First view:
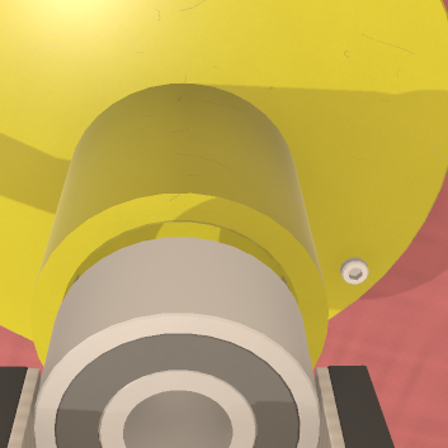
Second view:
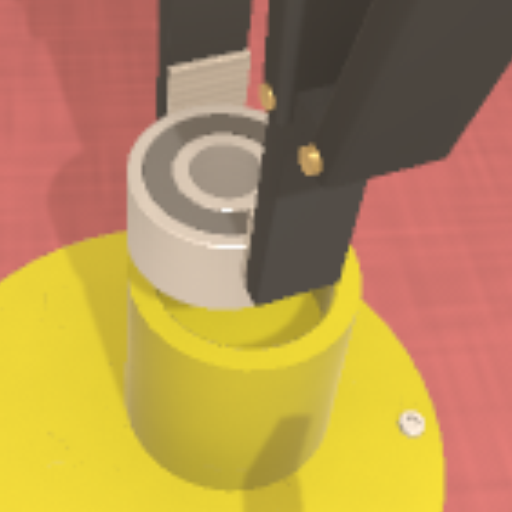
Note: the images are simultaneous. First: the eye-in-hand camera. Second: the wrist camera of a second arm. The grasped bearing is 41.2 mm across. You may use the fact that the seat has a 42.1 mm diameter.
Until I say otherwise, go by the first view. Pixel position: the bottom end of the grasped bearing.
(179, 345)
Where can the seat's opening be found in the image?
(180, 324)
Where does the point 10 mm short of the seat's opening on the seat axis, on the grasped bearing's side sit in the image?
(180, 359)
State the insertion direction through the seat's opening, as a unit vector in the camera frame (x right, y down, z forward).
[-0.04, -0.39, 0.92]
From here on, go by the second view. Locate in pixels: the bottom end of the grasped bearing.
(219, 233)
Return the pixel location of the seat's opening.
(245, 270)
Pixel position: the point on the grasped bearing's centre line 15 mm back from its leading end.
(224, 186)
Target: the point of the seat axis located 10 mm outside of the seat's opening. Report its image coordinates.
(248, 242)
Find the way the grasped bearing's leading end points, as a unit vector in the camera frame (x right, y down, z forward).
[-0.06, 0.71, 0.70]
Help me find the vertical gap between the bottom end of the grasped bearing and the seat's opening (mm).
16 mm
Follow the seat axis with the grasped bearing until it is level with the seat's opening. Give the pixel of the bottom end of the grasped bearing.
(214, 279)
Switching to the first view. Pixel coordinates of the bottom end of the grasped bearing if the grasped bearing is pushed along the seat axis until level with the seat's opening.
(180, 289)
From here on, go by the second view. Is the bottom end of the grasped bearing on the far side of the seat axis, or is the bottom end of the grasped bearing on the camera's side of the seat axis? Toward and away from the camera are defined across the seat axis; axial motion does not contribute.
Camera's side
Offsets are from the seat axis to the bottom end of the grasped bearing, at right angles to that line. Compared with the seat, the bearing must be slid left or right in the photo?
Right
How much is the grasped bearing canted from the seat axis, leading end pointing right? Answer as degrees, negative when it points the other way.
0.0
